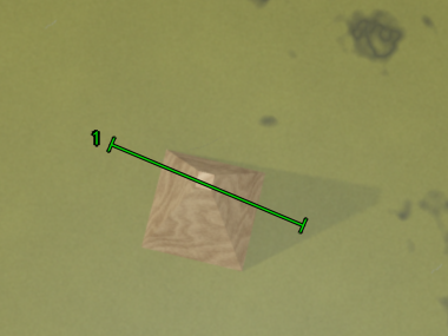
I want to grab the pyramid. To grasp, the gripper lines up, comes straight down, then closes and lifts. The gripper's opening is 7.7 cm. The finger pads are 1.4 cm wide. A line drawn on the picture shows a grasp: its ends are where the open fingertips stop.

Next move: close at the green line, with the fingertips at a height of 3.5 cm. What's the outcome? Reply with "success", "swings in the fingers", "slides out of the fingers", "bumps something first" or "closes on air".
success
